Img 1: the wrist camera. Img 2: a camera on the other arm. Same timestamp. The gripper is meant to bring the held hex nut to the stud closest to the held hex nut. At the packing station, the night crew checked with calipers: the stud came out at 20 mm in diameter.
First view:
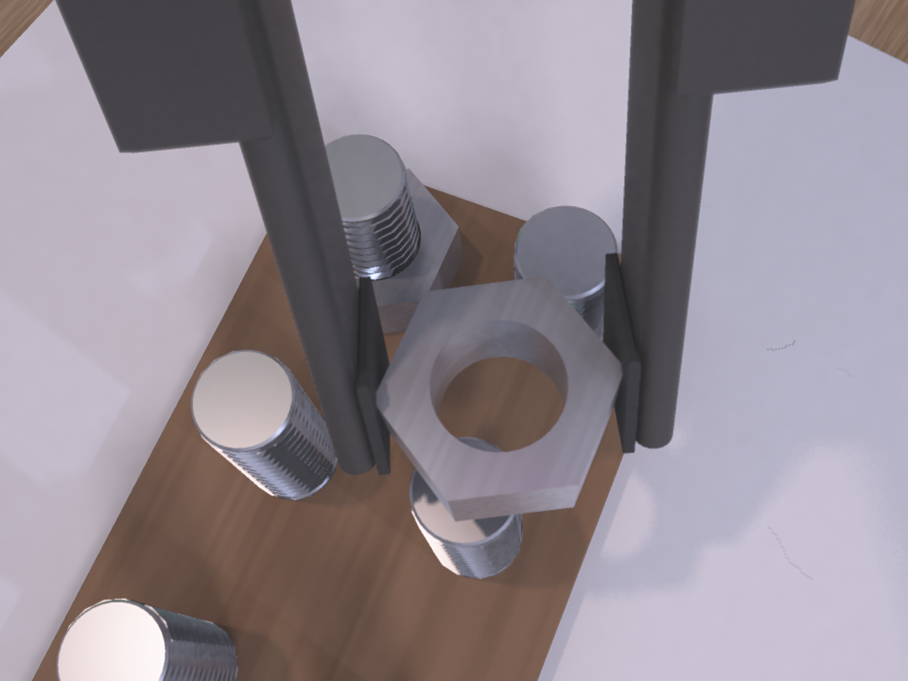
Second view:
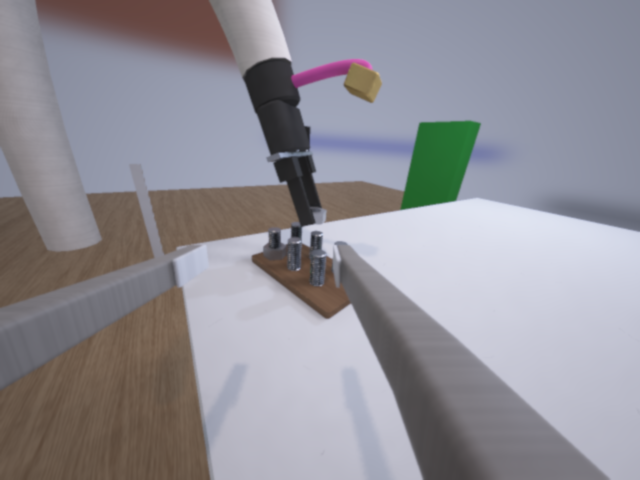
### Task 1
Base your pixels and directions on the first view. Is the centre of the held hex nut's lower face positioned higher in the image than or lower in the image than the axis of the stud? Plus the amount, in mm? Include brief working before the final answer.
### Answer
Bottom at [501, 416], stud at [464, 490]
Gap along the axis ≈ 15.7 mm
Pushed straight on, it lands at [503, 440]
Its miss has a component of 49.3 px up in the image
Scale that way ≈ 5.65 px/mm
Offset = 49.3 / 5.65 = 8.7 mm
Answer: 8.7 mm higher

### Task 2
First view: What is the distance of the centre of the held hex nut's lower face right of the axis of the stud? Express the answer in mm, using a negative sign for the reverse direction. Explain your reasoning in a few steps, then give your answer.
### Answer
Bottom at [501, 416], stud at [464, 490]
Gap along the axis ≈ 15.7 mm
Pushed straight on, it lands at [503, 440]
Its miss has a component of 39.9 px right
Scale that way ≈ 5.76 px/mm
Offset = 39.9 / 5.76 = 6.9 mm
Answer: 6.9

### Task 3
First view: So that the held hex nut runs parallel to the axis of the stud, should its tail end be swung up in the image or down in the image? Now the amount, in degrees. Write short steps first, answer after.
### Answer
Bottom at [501, 416]
10 mm back along its center line: [499, 398]
If it were straight, that would be at [499, 398]
The difference has a component of 0.0 px down in the image
At about 6.33 px/mm, that's 0.0 / 6.33 = 0.0 mm
Its tail end leans asin(0.0 / 10) = 0° that way
Answer: 0°
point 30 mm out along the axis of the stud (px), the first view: [452, 448]
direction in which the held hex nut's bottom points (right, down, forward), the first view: [0.07, 0.34, 0.94]
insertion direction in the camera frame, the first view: [0.07, 0.34, 0.94]
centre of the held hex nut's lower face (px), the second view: [314, 220]
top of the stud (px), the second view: [316, 232]
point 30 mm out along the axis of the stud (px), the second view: [318, 214]
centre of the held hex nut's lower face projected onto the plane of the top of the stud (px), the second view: [313, 230]

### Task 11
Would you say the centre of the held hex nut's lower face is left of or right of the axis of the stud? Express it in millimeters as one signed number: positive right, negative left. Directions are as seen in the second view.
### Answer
-5.5
